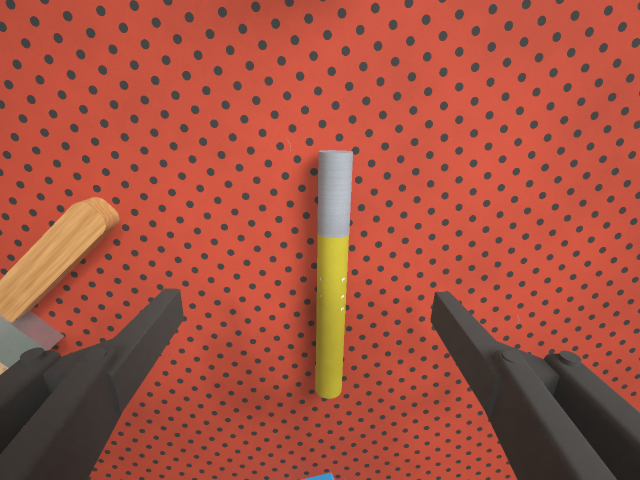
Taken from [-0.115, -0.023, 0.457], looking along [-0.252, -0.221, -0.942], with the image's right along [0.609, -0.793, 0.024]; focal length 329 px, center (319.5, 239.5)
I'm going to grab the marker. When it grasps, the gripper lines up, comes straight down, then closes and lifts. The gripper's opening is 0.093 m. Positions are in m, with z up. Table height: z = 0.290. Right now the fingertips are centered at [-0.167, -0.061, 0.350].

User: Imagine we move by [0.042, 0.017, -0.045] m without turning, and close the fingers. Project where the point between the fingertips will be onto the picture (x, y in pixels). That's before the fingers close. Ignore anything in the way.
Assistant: [333, 170]

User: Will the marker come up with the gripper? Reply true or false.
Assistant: false

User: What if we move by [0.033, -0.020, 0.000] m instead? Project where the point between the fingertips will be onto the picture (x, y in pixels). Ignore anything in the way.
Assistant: [407, 271]

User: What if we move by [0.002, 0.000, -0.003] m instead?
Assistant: [312, 297]

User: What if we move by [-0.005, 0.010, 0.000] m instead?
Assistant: [279, 299]

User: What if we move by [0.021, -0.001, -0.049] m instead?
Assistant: [336, 226]
